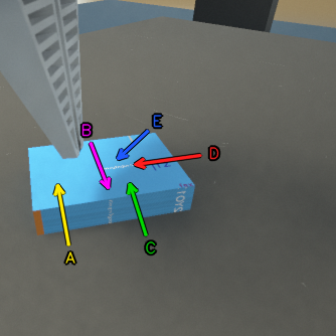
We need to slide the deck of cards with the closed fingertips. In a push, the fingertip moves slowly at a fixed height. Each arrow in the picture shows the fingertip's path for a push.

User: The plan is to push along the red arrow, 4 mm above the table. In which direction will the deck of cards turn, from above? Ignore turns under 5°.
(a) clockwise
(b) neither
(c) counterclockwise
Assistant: c
